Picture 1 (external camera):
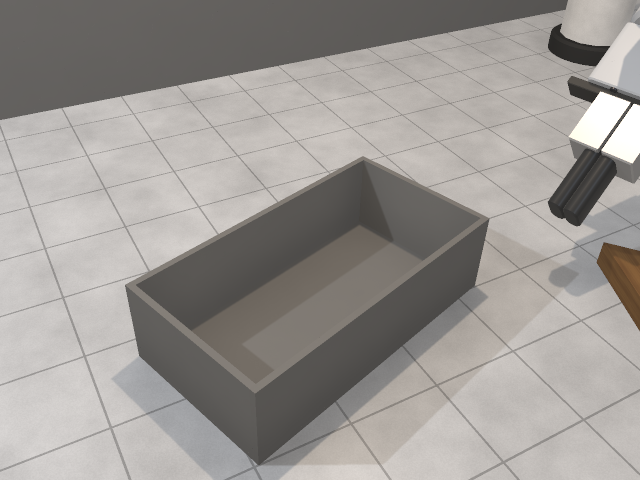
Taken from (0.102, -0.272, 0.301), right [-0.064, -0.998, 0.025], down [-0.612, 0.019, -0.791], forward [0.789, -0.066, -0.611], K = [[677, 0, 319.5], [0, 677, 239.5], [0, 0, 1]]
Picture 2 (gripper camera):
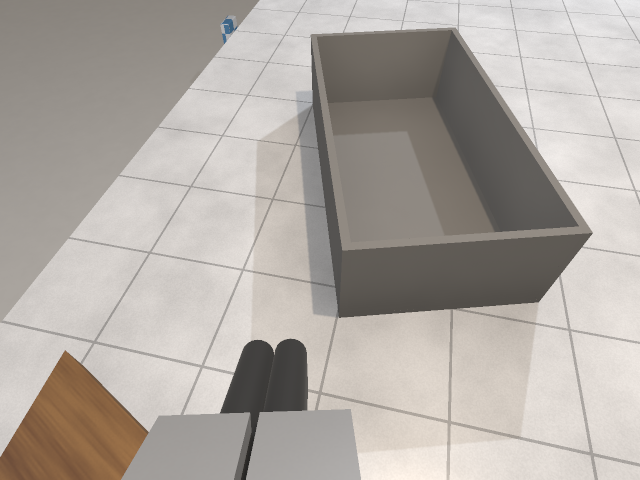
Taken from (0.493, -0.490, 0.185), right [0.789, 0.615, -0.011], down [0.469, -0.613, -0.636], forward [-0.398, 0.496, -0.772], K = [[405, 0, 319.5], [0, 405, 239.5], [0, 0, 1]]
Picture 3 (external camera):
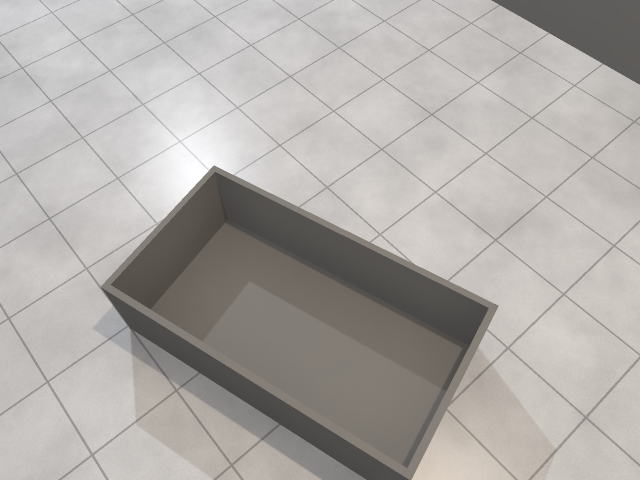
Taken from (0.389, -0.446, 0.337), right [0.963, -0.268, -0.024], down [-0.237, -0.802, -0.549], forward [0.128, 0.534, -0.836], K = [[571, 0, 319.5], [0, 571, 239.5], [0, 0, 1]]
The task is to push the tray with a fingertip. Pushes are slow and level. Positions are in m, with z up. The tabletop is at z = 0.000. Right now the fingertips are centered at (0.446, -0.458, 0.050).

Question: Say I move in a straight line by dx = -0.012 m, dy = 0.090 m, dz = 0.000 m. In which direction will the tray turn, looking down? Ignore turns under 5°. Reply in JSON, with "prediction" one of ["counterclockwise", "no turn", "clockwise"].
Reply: {"prediction": "no turn"}
